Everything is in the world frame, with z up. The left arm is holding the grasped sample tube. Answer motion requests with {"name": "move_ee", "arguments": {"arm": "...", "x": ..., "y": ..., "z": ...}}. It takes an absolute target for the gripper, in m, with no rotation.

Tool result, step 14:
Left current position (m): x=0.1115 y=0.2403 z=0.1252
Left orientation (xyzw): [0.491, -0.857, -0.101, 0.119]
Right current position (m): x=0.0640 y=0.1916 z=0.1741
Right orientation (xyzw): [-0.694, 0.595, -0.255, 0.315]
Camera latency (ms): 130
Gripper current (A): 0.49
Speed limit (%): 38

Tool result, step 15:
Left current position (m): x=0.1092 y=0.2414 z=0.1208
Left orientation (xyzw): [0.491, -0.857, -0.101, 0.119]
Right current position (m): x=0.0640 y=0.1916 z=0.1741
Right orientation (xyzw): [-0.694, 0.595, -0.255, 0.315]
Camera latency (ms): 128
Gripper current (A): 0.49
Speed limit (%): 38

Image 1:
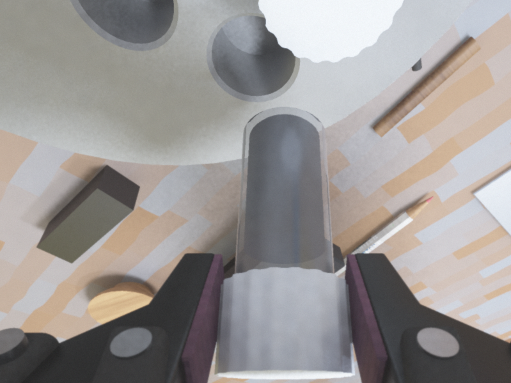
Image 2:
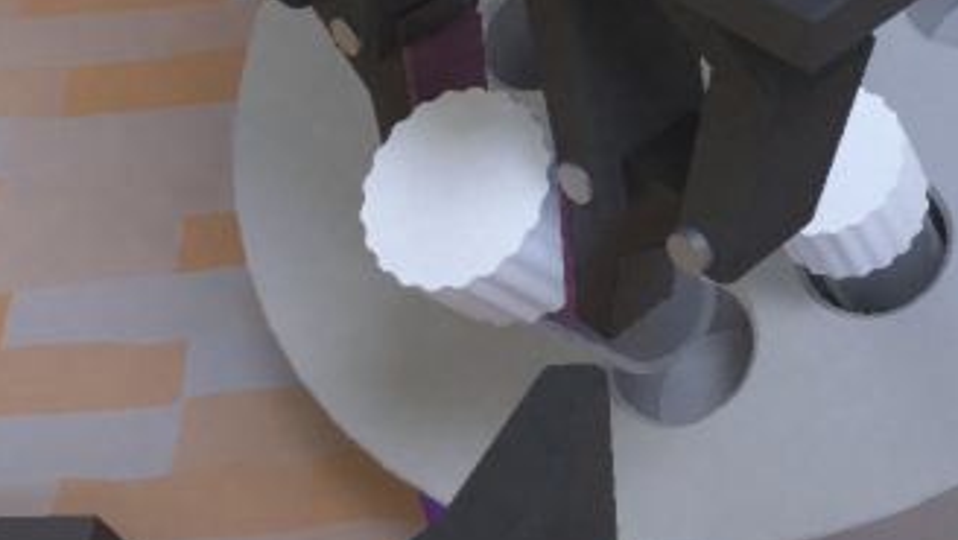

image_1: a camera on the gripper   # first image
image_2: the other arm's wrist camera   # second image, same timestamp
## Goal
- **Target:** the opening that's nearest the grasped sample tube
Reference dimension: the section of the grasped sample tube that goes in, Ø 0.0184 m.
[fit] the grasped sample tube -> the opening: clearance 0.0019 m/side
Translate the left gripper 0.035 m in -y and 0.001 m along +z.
{"name": "move_ee", "arguments": {"arm": "left", "x": 0.1092, "y": 0.2064, "z": 0.1218}}
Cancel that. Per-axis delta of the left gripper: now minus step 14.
x=-0.0023 y=0.0011 z=-0.0044
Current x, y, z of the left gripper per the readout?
x=0.1092 y=0.2414 z=0.1208
